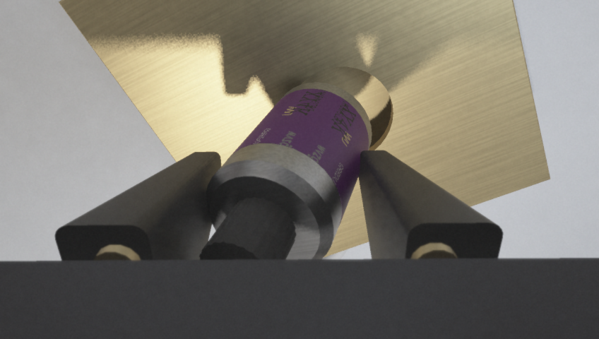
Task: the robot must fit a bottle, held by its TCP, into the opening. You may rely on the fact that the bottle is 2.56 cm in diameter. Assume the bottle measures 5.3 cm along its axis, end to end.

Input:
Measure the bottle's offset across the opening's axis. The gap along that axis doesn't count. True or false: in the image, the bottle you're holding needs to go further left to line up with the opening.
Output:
False
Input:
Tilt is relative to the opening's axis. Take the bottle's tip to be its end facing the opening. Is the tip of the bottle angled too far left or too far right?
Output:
Too far right
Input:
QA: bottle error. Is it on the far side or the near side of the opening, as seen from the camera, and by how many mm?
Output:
Near side, 2.4 mm
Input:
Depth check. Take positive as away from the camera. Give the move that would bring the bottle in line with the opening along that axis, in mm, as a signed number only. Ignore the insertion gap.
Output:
+2.4
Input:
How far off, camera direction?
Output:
2.4 mm too close to the camera.
